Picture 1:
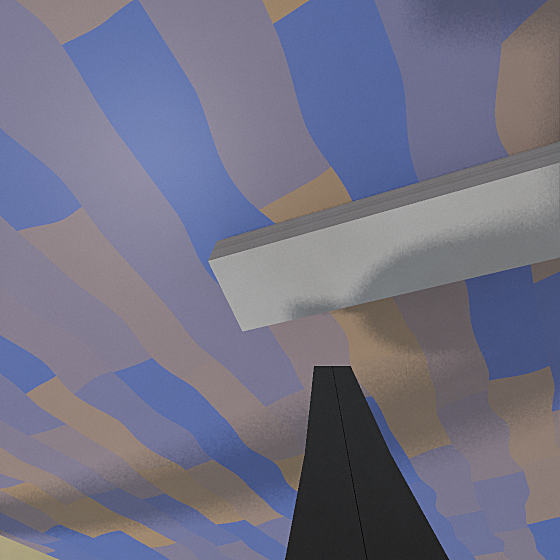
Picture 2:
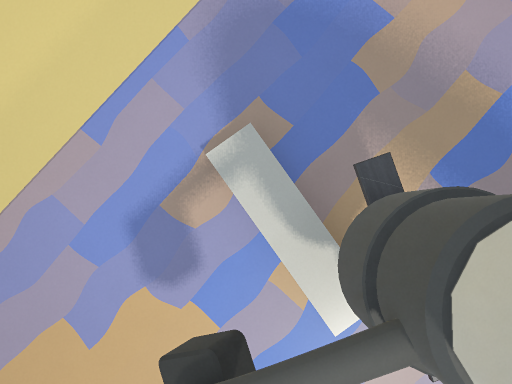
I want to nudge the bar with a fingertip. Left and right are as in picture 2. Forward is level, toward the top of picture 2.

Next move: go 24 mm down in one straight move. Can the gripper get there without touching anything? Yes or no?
Yes
